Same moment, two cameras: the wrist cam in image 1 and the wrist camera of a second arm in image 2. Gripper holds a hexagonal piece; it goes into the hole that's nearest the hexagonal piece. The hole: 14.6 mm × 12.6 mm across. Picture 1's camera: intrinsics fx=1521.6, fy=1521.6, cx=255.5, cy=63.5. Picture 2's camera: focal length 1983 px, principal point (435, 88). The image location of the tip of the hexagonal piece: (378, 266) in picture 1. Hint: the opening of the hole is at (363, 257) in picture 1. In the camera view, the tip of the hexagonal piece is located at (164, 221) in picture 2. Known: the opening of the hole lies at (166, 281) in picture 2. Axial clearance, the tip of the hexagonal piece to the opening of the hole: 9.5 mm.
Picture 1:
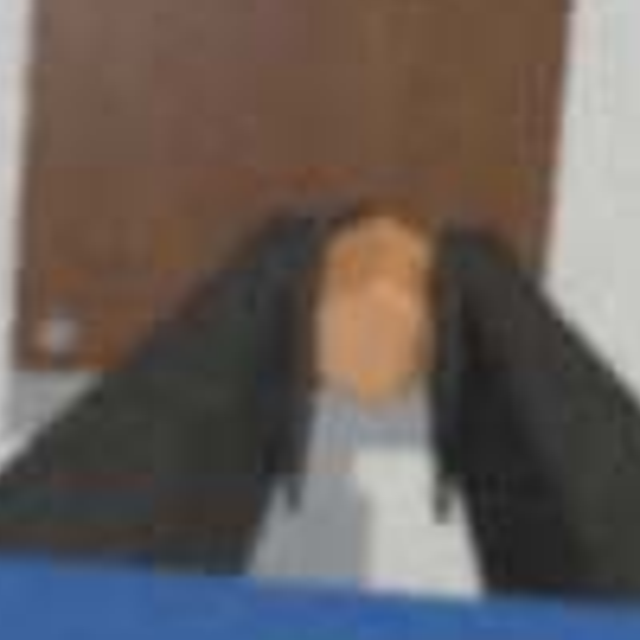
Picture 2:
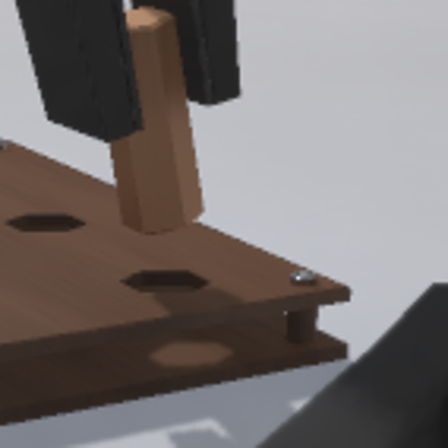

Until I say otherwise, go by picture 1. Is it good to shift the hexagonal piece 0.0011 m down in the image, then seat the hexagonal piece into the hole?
No. Tilt the hexagonal piece's tail end 12° right, pivoting on its tip. Twist it 2° clockwise, as seen from its tail end. Then make that move, and slide it straight in.
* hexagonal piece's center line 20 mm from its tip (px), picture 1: (376, 310)
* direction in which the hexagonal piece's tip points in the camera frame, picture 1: [0.09, -0.10, 0.99]
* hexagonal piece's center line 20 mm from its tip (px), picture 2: (144, 102)
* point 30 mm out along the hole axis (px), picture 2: (170, 94)
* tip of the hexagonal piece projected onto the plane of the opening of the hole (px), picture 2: (163, 279)
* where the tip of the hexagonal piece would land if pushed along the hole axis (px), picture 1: (364, 249)
